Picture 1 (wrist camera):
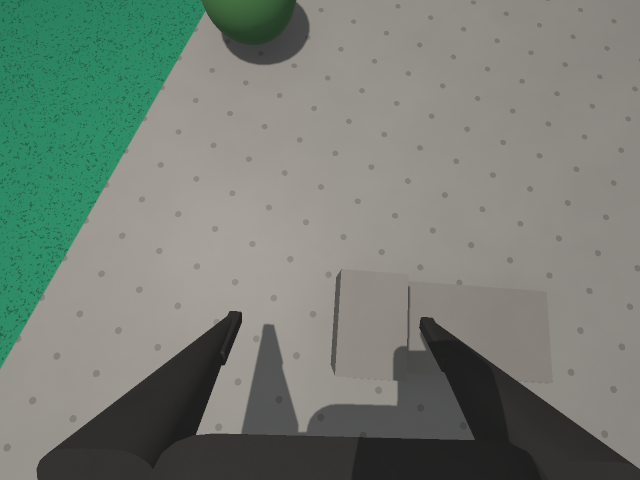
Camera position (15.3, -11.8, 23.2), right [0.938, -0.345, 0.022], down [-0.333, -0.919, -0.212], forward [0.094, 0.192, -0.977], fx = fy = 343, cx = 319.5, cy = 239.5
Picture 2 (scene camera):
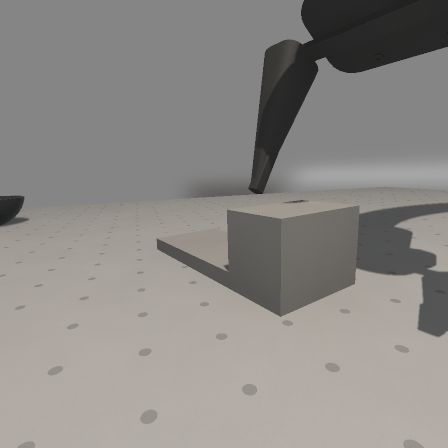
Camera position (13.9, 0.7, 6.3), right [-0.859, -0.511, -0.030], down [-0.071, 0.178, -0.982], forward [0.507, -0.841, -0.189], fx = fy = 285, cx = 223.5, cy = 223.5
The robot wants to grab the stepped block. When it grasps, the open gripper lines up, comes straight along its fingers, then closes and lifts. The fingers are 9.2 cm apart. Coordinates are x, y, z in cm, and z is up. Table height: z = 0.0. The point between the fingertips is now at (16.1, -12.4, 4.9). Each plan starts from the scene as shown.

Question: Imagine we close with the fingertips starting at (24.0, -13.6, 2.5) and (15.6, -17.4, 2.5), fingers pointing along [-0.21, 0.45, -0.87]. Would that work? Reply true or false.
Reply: false

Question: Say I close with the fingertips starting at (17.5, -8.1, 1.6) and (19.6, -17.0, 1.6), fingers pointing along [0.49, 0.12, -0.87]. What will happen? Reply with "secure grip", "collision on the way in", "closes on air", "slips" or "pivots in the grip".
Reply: secure grip

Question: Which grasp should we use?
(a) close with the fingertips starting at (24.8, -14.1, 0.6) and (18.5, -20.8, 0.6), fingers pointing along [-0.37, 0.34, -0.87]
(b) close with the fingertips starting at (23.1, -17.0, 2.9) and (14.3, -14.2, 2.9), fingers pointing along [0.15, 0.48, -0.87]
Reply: (b)

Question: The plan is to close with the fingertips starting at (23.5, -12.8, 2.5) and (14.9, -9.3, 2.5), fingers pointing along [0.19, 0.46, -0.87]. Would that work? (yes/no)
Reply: yes

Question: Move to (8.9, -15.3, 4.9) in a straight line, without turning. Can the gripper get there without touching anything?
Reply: Yes.

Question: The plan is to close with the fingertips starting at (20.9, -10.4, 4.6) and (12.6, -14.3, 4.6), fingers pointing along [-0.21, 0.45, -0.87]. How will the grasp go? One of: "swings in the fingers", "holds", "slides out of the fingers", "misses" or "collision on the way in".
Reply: misses
